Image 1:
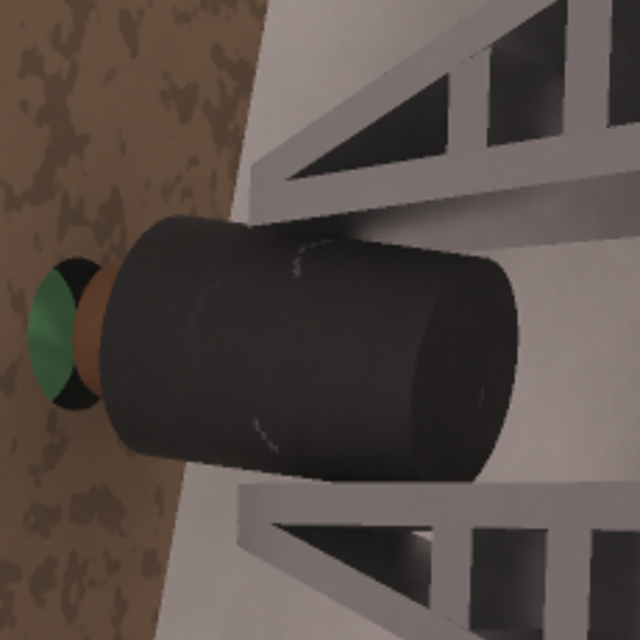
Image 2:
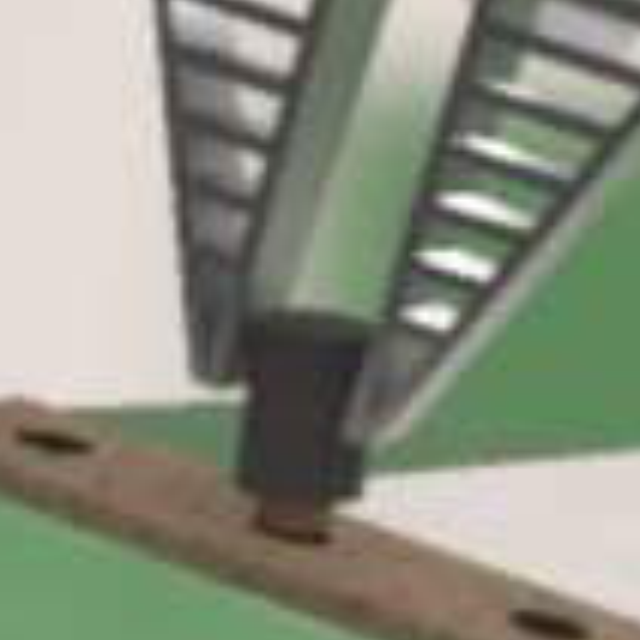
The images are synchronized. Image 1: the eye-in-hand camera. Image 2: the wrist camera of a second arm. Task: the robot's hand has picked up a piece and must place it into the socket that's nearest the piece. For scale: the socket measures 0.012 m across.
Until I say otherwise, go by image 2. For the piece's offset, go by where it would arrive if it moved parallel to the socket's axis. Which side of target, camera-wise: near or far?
Near.
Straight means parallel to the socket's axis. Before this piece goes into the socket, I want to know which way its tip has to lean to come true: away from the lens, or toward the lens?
Toward the lens
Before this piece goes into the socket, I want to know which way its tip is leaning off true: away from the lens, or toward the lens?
Away from the lens
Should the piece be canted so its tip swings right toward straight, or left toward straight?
Left
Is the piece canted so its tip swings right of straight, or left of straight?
Right
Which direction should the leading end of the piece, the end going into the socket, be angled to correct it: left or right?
left
